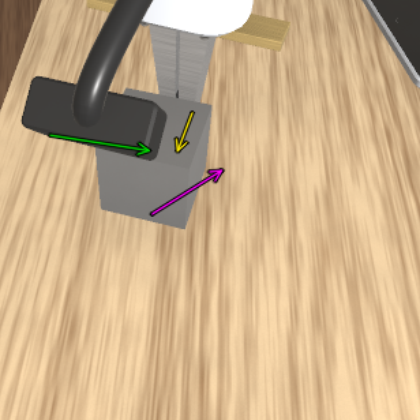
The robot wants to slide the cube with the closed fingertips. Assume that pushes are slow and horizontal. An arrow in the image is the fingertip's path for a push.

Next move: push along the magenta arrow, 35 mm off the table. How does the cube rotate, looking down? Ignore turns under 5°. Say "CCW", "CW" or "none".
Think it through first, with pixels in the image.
The push goes from [152, 214] to [221, 170].
In the image, it goes mostly right.
The center of mass is at [155, 158]. Projected to the push's height, it's at [155, 149].
The push's line passes below the center of mass.
Pushing right, below the center of mass, turns it counterclockwise.
Answer: CCW
